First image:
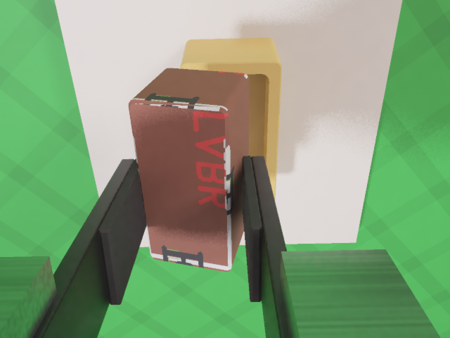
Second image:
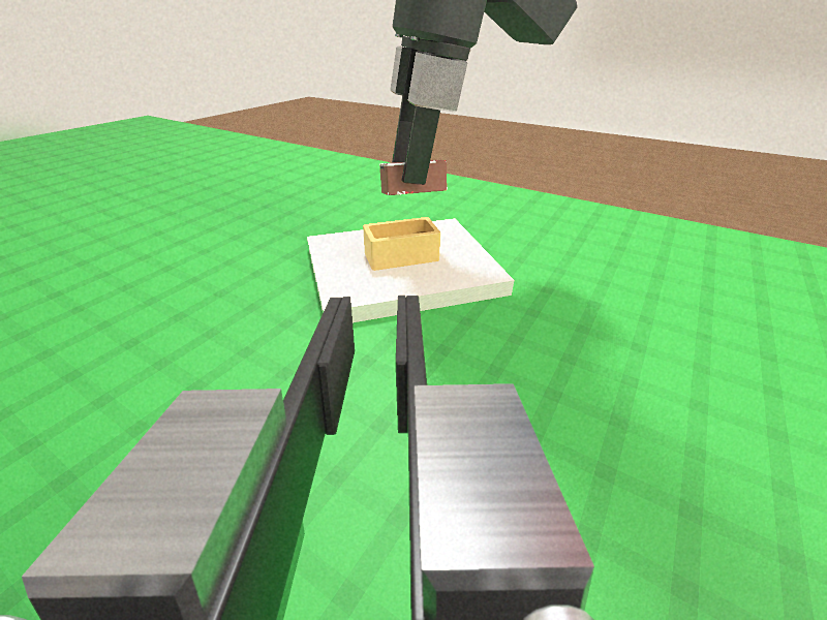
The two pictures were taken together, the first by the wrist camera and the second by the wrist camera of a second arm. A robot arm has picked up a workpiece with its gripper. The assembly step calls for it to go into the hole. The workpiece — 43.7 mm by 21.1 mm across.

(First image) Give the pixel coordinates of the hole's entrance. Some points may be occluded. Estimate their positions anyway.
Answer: [231, 141]

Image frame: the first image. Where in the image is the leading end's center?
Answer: [209, 150]

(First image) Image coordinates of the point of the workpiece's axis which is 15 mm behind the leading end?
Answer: [191, 182]

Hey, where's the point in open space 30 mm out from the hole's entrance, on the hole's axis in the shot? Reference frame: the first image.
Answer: [234, 198]

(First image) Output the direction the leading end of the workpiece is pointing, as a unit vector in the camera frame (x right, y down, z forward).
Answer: [0.25, -0.52, 0.82]

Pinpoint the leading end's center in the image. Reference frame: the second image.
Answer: [413, 191]

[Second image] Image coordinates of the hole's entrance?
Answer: [401, 228]

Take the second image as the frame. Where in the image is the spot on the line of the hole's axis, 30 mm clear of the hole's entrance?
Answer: [401, 188]

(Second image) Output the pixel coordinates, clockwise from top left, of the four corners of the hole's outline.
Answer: [368, 225], [425, 219], [435, 231], [374, 238]

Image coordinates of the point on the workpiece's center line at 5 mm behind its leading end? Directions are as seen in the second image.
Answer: [413, 184]

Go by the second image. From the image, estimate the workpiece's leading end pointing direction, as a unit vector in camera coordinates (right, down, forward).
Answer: [0.06, 0.93, 0.36]

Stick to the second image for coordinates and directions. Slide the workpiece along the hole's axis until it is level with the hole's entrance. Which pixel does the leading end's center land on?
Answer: [413, 223]

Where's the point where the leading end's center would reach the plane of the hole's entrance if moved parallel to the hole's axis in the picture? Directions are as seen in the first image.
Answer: [211, 110]

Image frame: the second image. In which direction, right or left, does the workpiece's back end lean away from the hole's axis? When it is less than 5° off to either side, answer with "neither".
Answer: neither

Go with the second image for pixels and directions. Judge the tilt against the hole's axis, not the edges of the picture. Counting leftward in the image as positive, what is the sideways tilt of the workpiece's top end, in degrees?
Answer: 3°

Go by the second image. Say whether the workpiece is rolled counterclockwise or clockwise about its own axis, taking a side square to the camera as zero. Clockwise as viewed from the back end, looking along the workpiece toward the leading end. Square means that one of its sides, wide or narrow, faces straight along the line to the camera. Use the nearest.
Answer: Counterclockwise

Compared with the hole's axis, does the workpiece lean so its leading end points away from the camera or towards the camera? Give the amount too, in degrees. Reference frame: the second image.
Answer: 15° towards

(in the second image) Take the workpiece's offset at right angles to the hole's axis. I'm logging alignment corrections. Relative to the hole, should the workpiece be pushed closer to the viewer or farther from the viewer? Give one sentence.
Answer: It should be pushed closer to the viewer.

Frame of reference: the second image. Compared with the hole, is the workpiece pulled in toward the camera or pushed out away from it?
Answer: Pushed out

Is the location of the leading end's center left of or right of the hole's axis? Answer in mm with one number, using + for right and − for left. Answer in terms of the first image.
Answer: -6.5

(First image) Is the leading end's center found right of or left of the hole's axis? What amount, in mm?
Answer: 6.5 mm left
